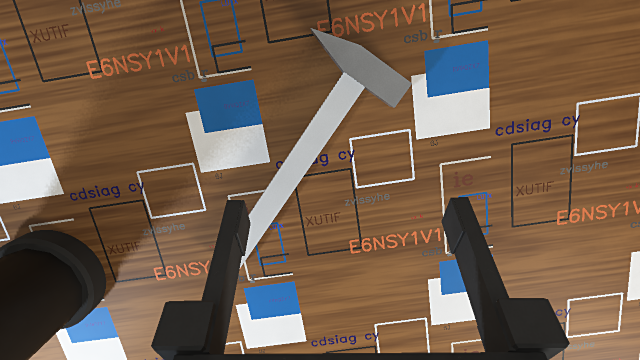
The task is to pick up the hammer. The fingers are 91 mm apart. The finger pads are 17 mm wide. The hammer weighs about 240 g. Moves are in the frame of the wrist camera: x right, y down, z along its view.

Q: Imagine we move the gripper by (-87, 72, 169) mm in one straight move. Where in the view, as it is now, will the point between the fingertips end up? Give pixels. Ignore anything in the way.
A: (242, 269)

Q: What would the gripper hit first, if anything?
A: The table
